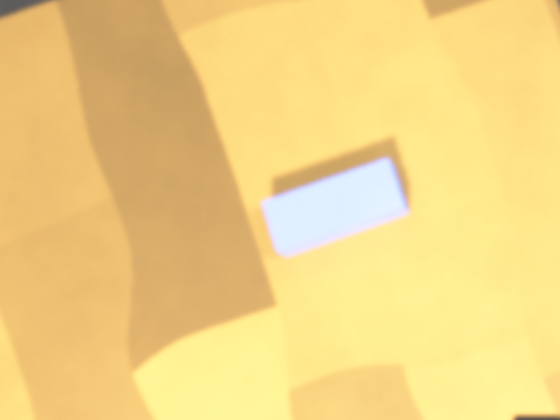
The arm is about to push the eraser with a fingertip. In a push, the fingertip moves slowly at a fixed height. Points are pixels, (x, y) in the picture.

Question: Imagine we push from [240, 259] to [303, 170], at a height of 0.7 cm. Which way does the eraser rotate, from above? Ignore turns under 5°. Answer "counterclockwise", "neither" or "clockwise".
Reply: clockwise
